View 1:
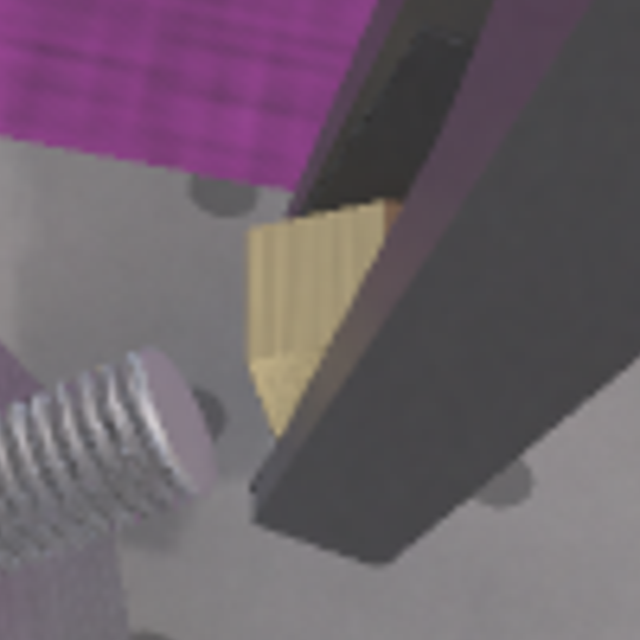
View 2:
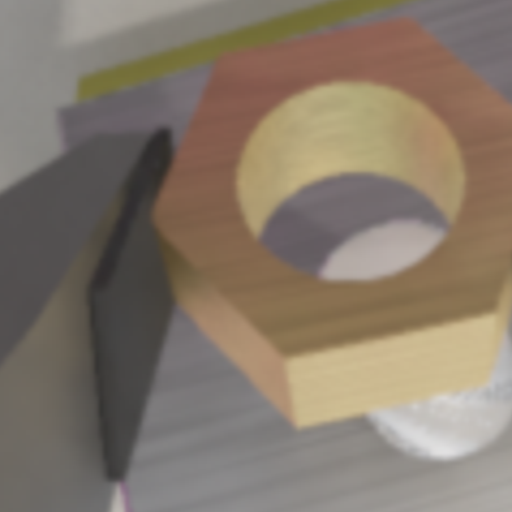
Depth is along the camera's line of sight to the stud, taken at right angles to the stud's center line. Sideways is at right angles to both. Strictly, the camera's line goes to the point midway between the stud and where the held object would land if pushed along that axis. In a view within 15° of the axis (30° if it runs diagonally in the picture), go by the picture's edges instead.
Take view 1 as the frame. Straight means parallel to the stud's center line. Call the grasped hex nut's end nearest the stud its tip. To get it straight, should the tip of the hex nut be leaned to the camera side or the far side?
Lean it 4° to the camera side.
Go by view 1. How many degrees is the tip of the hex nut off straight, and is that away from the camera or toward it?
4°, away from the camera
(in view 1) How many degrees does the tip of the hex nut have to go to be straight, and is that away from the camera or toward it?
4°, toward the camera
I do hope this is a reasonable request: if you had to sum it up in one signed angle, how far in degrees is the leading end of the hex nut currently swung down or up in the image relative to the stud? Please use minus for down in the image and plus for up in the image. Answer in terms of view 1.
+11°
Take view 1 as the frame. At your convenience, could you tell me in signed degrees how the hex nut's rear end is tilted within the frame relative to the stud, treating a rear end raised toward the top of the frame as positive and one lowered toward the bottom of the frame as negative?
-11°
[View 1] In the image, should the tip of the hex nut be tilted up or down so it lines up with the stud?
down
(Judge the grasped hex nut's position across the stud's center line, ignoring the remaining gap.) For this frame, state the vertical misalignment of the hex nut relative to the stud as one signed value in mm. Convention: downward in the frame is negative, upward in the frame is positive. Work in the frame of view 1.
+0.9 mm
